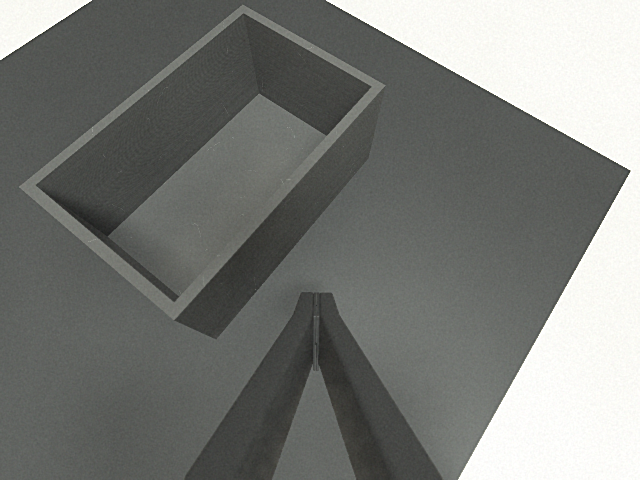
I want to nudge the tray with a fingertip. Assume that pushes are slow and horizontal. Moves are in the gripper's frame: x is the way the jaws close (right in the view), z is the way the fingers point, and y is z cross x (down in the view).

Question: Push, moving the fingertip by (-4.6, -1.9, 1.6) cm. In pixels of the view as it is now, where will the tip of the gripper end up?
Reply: (212, 259)

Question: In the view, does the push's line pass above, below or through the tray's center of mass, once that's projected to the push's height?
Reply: Below it

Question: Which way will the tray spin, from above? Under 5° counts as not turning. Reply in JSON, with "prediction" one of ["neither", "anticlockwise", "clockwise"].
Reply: {"prediction": "clockwise"}

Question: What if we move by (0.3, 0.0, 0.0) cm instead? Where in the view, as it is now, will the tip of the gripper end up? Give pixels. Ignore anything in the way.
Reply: (322, 317)
